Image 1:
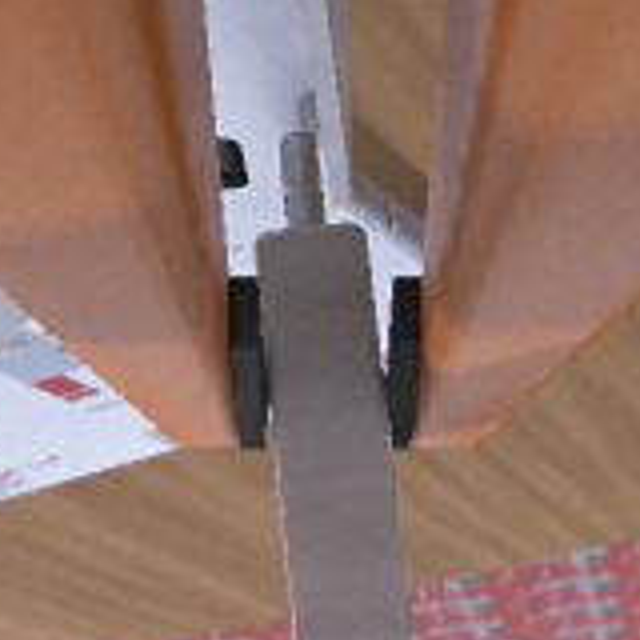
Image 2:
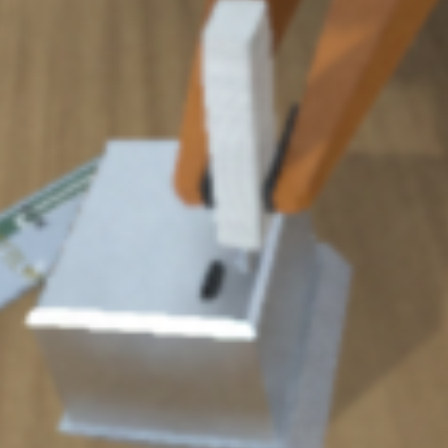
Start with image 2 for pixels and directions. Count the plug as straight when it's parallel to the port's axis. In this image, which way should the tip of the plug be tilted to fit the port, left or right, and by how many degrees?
Right, 5 degrees
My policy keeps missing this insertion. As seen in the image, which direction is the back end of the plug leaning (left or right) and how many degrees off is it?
Right, 5 degrees
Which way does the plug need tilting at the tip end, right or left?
Right
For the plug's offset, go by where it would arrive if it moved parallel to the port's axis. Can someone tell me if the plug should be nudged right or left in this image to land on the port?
It should be nudged left.
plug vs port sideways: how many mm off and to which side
6.8 mm, right
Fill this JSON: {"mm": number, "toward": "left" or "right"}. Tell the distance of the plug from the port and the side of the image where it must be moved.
{"mm": 6.8, "toward": "left"}
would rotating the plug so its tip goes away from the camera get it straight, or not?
no
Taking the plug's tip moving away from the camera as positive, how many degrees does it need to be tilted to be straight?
-3°
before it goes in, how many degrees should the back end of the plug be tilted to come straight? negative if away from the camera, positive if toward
-3°
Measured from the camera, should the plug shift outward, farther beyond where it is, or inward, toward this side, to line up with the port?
Inward
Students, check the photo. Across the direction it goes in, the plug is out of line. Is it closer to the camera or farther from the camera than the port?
Farther
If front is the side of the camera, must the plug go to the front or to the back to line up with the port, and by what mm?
To the front, 2.2 mm.
